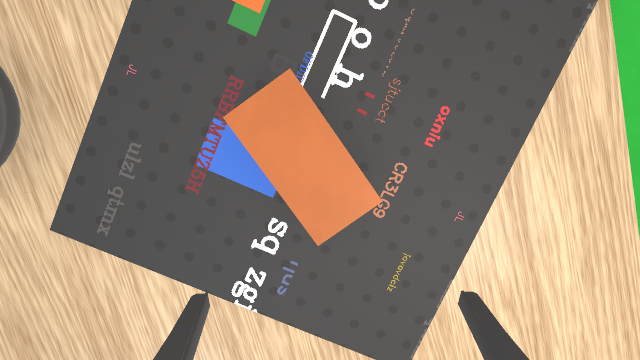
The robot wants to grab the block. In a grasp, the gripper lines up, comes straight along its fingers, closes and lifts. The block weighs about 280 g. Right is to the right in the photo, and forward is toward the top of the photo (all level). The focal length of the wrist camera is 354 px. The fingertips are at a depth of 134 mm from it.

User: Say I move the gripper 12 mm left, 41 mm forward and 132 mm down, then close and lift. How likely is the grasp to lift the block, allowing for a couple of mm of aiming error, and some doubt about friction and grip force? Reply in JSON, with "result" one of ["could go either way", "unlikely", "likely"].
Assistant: {"result": "could go either way"}
